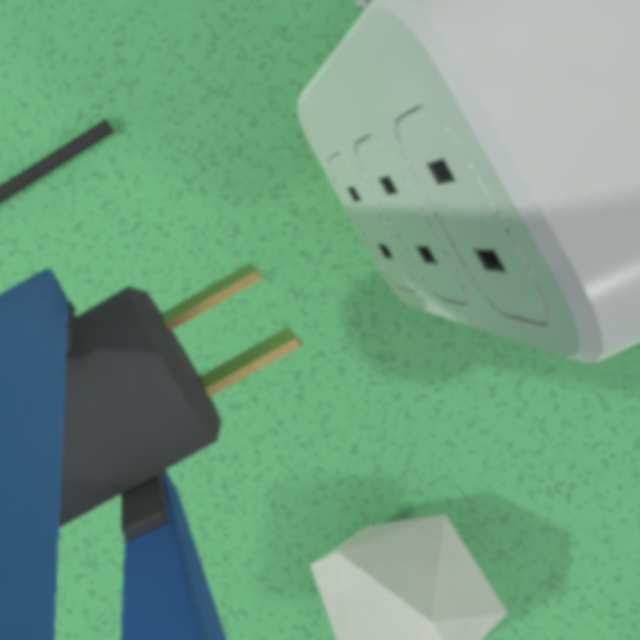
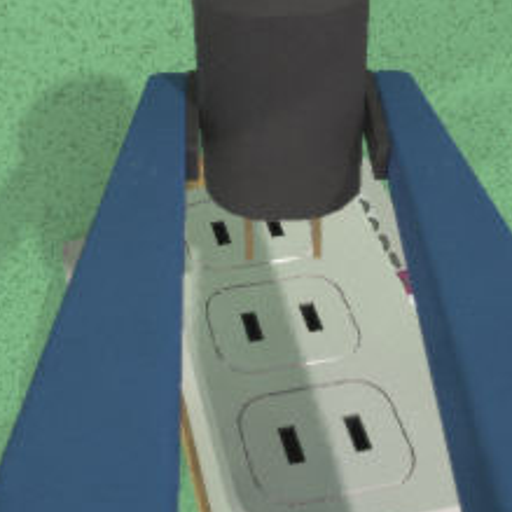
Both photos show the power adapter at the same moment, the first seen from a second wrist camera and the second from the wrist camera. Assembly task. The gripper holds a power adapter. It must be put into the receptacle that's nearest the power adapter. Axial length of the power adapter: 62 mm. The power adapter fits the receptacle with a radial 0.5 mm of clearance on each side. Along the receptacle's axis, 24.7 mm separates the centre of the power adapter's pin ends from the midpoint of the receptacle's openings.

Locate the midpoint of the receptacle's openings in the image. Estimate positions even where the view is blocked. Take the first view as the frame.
(407, 220)
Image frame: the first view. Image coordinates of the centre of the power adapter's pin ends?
(276, 302)
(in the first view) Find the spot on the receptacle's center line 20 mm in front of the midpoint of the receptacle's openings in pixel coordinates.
(294, 277)
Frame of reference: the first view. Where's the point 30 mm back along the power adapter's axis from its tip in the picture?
(116, 393)
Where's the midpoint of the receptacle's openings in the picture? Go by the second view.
(281, 321)
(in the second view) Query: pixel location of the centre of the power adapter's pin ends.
(282, 249)
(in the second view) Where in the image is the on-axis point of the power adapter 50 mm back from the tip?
(280, 28)
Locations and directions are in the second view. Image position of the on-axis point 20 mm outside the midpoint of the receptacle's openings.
(285, 251)
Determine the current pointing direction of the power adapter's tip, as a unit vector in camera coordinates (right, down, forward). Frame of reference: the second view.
[0.06, 0.82, 0.57]
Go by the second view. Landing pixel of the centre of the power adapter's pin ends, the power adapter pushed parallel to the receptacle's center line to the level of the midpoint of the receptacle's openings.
(278, 337)
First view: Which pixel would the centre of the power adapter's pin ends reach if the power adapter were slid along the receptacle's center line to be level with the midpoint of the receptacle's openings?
(419, 230)
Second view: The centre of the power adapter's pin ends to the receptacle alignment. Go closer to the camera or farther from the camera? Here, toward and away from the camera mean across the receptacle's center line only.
Farther
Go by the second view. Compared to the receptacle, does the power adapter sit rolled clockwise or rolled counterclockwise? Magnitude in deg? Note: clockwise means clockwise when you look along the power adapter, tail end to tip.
Clockwise, 12°
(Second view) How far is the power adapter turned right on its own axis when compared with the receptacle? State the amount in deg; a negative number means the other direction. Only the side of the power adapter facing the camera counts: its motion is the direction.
-12
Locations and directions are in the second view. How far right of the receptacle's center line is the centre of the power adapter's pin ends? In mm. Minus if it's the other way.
-1
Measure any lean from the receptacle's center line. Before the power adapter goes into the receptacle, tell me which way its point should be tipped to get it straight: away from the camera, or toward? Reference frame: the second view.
Toward
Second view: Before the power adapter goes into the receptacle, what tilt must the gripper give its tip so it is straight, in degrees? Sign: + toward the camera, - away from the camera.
+2°
